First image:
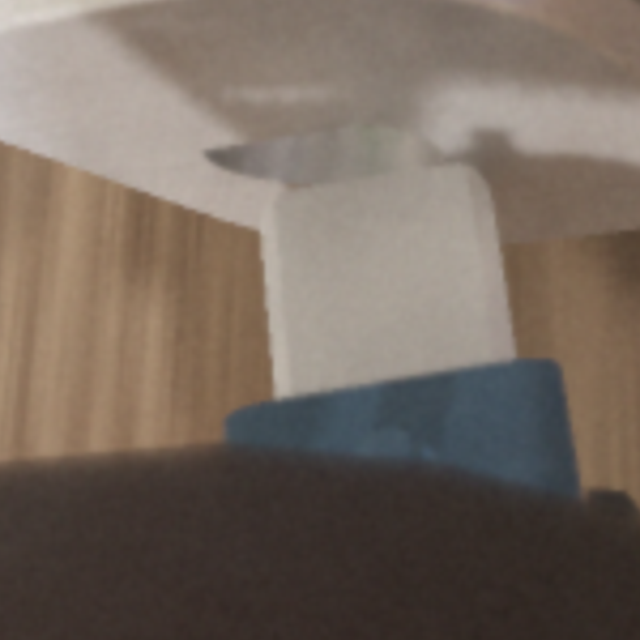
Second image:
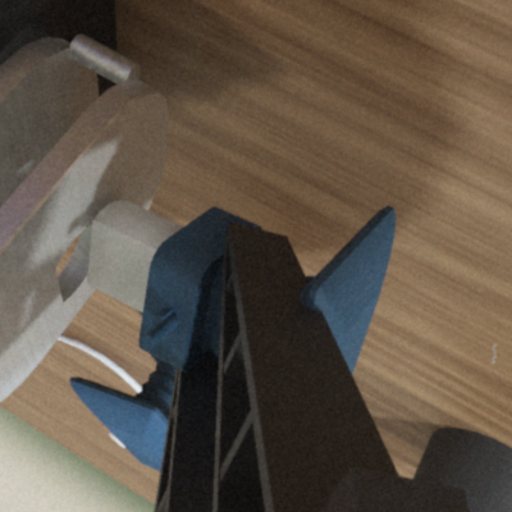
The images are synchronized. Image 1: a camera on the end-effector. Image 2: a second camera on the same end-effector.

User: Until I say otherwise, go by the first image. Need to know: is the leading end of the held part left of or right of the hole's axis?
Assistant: right

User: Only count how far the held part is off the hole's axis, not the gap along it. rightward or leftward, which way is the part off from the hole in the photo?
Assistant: rightward

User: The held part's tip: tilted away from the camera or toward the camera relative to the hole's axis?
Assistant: away

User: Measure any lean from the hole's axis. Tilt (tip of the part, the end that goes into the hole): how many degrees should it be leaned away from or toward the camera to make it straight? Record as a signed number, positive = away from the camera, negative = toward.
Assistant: -6°

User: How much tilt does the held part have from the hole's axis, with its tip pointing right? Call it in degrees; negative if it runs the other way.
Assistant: -9

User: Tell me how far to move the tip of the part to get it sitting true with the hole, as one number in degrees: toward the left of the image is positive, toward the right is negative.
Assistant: -9°

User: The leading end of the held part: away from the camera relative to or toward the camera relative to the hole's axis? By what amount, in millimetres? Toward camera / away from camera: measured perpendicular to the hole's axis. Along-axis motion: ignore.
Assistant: away, 6 mm

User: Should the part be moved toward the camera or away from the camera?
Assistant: toward the camera

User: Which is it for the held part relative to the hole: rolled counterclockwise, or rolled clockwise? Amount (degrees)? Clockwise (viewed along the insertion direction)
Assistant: clockwise, 27°

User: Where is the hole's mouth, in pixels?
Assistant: (323, 154)

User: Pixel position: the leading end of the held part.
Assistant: (375, 199)

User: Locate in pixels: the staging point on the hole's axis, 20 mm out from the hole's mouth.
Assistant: (308, 428)

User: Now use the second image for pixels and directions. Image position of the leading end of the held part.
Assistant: (105, 241)

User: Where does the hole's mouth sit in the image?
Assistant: (76, 265)

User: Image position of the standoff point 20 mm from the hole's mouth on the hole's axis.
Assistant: (163, 317)

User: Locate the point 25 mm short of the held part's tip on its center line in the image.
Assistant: (213, 294)

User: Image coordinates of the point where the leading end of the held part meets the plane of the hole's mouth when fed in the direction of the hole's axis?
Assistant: (97, 237)

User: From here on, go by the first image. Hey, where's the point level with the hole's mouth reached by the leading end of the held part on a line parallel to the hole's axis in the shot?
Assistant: (375, 177)

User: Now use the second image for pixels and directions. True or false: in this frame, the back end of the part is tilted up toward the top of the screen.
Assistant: True

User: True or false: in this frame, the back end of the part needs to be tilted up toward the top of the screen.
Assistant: False

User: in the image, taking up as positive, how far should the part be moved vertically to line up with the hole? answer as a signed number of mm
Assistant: -7 mm

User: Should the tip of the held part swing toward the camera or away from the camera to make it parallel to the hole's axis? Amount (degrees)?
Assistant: toward, 10°

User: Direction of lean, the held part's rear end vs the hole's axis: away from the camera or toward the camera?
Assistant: toward
